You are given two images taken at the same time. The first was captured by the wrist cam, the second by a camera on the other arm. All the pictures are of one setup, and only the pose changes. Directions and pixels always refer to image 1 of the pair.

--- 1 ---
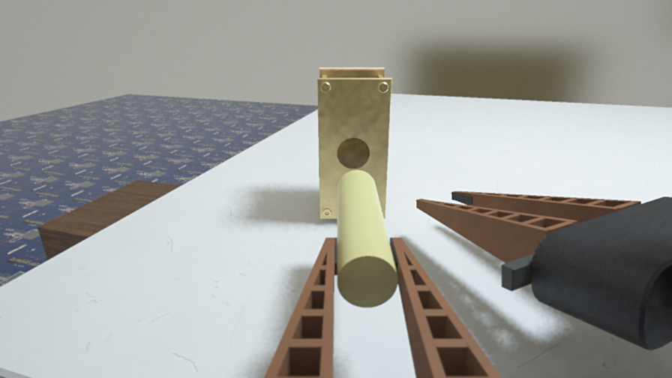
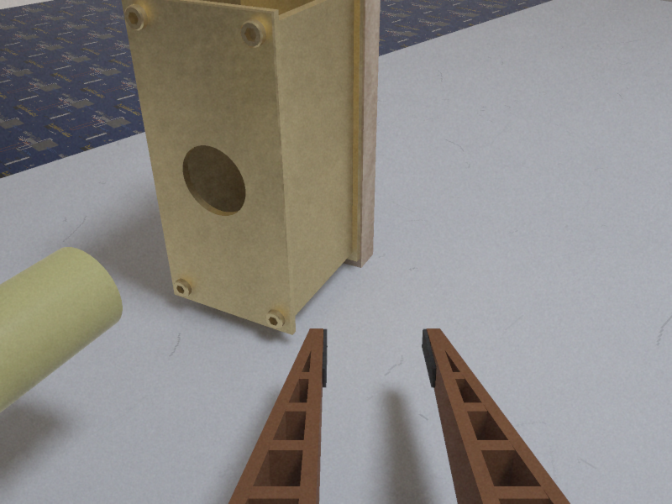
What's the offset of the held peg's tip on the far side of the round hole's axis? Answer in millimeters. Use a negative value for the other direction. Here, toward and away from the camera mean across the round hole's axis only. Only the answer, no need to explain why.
4.7

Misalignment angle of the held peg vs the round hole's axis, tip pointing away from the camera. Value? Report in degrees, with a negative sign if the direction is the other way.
1
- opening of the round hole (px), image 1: (353, 153)
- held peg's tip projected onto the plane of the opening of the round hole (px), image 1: (353, 160)

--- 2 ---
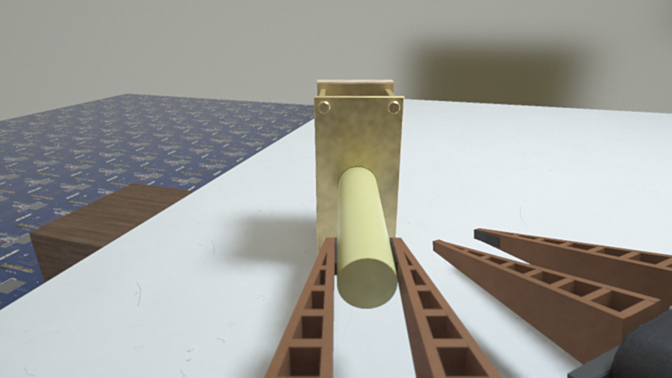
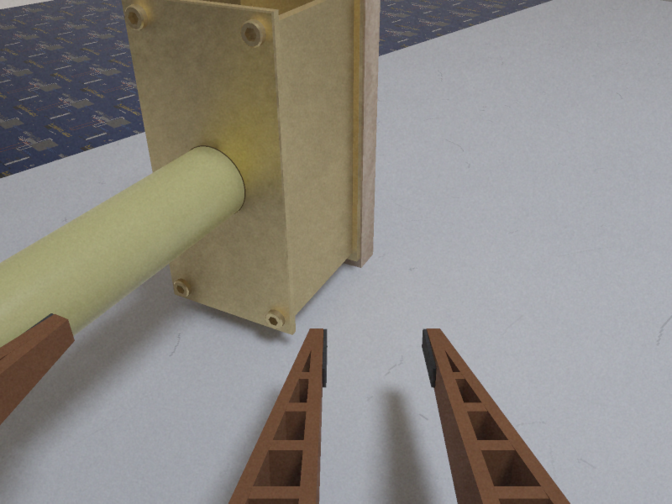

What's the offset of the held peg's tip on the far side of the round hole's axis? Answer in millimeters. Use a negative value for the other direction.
0.0

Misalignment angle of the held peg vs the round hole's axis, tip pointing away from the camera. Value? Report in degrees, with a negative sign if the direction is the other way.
0
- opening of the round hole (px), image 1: (357, 184)
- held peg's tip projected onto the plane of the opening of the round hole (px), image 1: (357, 184)

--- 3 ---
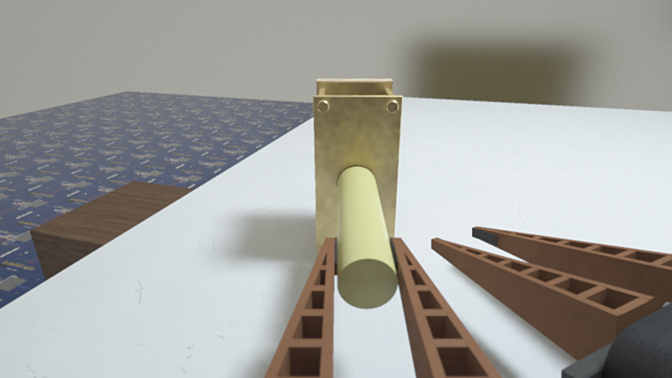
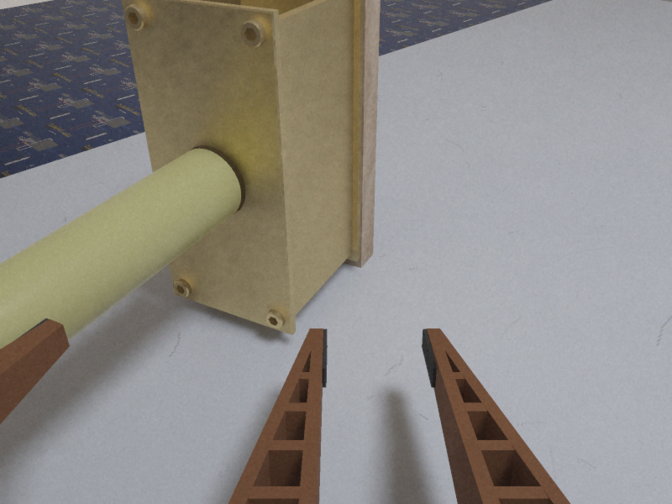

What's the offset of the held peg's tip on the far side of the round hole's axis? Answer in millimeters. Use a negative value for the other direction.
-0.1

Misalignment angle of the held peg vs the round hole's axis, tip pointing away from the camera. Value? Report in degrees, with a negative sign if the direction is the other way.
0
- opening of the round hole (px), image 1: (356, 183)
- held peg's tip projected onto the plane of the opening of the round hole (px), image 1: (356, 183)

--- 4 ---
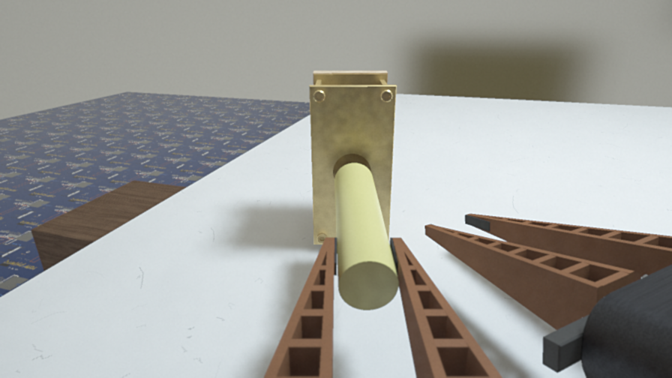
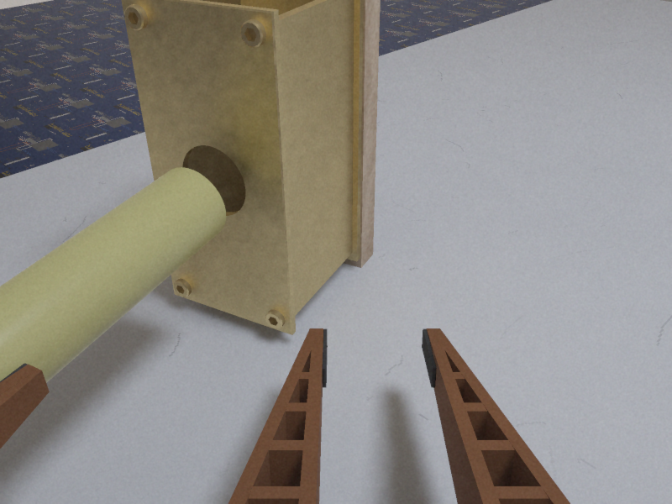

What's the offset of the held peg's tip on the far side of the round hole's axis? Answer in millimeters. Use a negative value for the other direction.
1.7

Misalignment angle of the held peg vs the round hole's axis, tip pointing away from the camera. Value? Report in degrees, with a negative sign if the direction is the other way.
-2
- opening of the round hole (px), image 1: (351, 171)
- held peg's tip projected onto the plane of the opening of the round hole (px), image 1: (353, 174)
